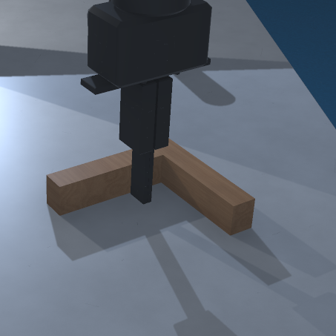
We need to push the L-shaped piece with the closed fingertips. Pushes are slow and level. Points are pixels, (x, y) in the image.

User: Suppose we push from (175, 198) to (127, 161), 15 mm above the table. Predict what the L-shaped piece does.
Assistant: It slides along with almost no turn.

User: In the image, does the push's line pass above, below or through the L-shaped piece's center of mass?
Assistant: Through it

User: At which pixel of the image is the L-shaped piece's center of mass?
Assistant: (154, 181)

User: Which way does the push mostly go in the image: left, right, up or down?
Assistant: left
